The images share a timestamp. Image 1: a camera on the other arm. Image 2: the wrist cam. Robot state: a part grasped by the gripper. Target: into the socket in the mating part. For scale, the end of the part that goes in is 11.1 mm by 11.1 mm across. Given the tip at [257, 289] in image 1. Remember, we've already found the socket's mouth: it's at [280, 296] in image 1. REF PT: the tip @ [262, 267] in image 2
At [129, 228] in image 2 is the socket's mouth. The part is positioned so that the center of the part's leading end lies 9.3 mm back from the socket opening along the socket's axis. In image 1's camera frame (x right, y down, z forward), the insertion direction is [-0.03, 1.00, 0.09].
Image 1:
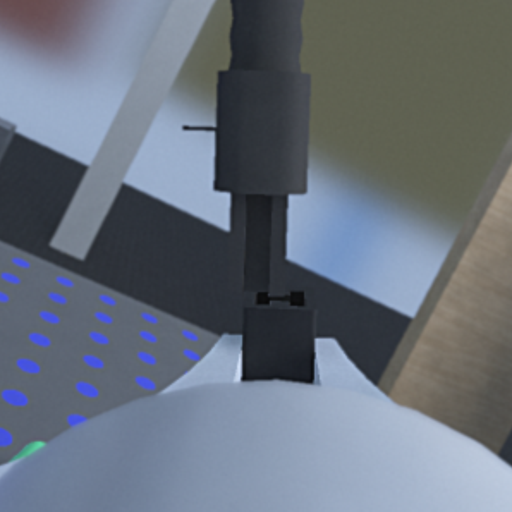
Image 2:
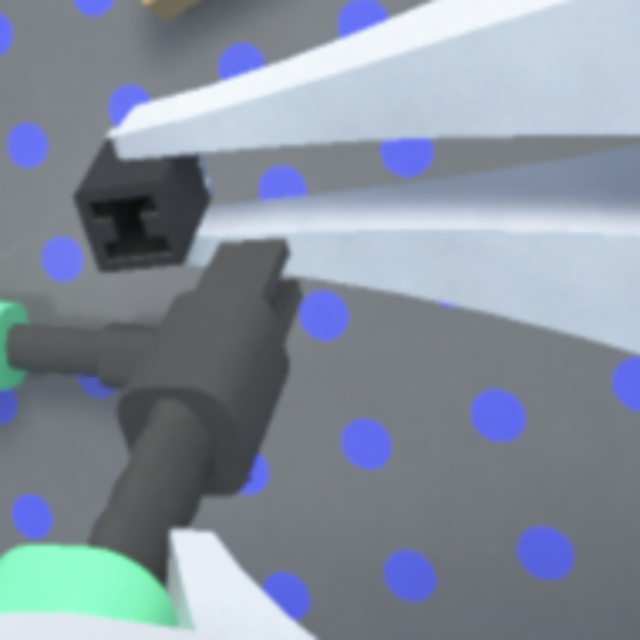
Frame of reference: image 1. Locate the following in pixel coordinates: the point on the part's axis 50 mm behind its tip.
[265, 37]
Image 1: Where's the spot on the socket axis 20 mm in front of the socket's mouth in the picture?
[283, 212]
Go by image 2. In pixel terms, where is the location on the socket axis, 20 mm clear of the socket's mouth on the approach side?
[97, 294]
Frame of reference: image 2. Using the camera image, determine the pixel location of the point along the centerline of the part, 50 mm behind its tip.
[165, 480]
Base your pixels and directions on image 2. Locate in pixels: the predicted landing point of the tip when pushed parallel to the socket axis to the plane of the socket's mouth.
[271, 237]
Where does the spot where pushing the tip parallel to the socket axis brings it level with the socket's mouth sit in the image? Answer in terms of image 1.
[255, 334]
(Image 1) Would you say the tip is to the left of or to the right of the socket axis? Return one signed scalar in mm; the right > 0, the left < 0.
-5.1
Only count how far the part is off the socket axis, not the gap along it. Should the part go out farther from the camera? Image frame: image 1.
Yes
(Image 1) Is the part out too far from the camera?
No
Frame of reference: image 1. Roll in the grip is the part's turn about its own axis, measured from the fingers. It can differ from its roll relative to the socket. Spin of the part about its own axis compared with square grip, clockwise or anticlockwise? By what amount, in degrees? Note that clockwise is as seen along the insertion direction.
Anticlockwise, 21°
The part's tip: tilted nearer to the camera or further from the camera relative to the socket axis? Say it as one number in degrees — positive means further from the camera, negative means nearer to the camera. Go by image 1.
-5
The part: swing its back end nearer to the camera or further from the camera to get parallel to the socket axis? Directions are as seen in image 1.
Nearer
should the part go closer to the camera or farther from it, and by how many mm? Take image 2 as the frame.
farther from the camera, 9.4 mm
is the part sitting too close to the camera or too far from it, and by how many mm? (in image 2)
too close to the camera, 9.4 mm
